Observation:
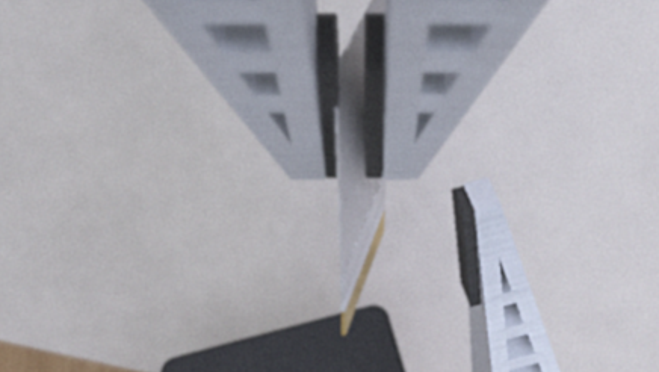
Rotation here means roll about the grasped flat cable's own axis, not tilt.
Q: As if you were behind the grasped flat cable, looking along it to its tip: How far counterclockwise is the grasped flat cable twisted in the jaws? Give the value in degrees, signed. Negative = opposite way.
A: -14
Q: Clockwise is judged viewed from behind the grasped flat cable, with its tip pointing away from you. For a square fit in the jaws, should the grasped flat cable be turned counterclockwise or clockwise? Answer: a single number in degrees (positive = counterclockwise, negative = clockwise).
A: 14
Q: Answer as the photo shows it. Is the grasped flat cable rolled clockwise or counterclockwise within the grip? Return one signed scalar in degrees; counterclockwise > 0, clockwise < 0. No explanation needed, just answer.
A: -14
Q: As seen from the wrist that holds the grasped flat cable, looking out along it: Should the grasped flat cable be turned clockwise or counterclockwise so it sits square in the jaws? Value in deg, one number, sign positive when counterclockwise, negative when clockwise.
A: 14
